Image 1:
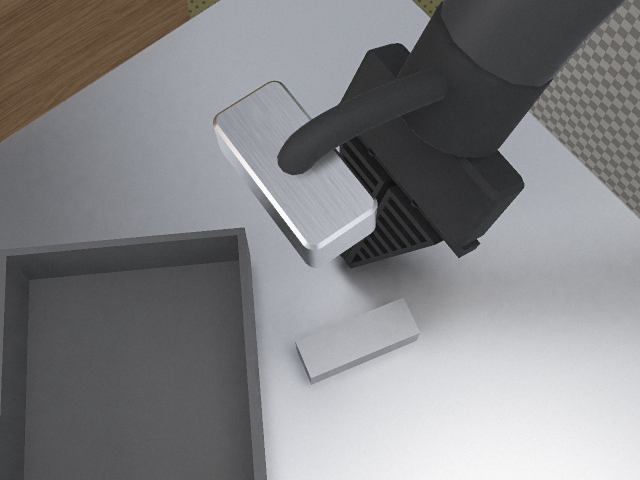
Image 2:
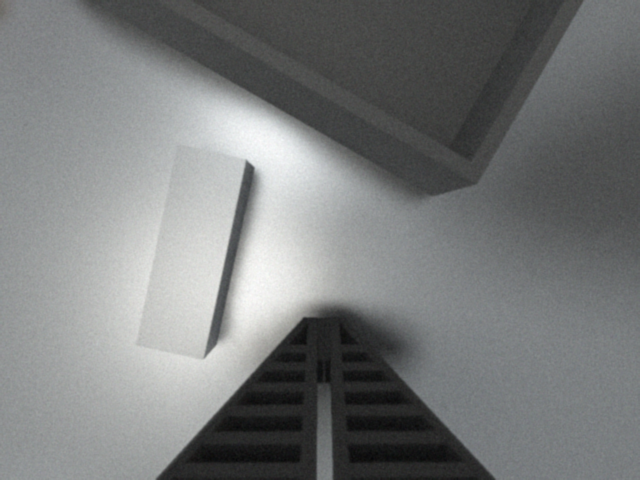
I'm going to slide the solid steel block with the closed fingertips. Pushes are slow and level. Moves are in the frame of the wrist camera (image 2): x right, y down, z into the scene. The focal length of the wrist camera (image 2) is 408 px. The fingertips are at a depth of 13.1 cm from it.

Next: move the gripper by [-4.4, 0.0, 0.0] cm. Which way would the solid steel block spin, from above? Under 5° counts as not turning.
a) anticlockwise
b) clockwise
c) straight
b

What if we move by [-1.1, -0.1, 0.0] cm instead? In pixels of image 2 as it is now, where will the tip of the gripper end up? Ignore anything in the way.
[288, 325]
